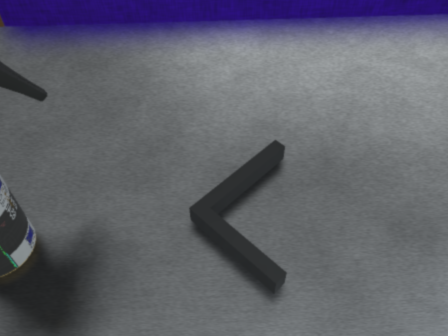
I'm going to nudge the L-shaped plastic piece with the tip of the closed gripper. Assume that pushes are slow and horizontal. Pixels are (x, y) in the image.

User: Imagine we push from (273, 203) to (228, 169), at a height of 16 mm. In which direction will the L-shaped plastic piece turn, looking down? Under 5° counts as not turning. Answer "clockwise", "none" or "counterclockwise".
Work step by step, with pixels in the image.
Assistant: In the image, it goes mostly left.
The center of mass is at (240, 208).
The push's line passes above the center of mass.
Pushing left, above the center of mass, turns it counterclockwise.
Answer: counterclockwise
